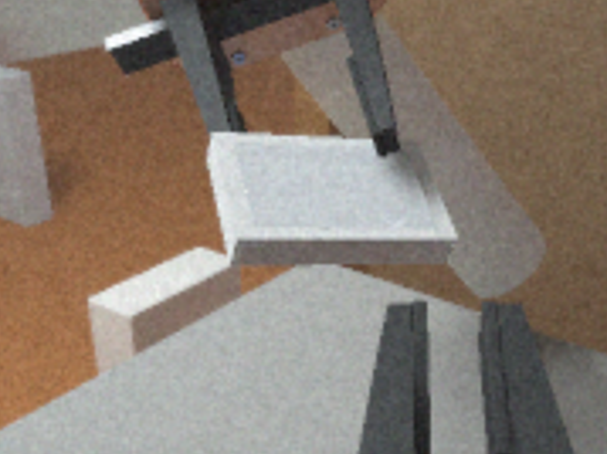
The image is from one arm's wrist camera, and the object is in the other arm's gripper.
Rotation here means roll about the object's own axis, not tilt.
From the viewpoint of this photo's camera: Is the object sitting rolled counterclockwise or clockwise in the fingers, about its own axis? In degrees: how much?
31 deg clockwise
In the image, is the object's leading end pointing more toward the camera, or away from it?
toward
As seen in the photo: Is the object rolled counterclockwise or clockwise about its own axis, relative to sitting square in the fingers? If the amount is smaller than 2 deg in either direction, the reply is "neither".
clockwise
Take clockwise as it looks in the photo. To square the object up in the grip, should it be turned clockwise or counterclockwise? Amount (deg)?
31 deg counterclockwise
